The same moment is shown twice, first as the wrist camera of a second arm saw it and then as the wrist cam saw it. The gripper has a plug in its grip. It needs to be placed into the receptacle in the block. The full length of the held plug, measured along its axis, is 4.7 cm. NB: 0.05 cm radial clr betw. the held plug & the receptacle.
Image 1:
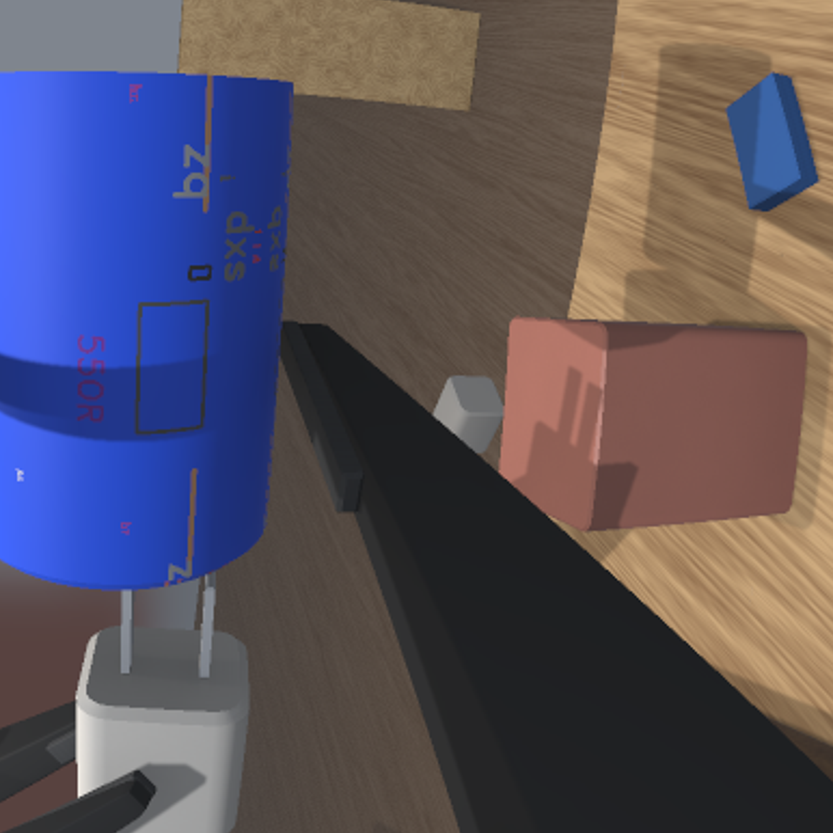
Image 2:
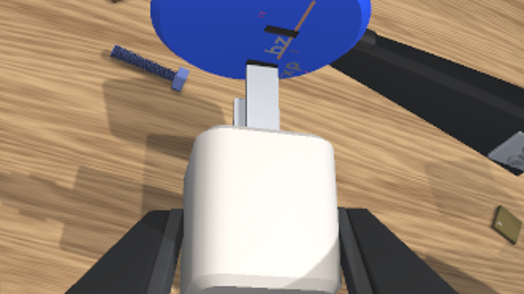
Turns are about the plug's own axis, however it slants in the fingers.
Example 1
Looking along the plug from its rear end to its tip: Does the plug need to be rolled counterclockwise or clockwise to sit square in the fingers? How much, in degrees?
Counterclockwise, 13 degrees

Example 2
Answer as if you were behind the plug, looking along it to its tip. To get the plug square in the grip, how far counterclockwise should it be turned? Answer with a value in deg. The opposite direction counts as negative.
13

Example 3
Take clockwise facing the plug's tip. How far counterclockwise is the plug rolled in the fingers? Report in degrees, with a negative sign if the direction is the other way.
13

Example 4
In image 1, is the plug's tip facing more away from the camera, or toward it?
Toward

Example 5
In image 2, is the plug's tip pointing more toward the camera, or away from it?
Away
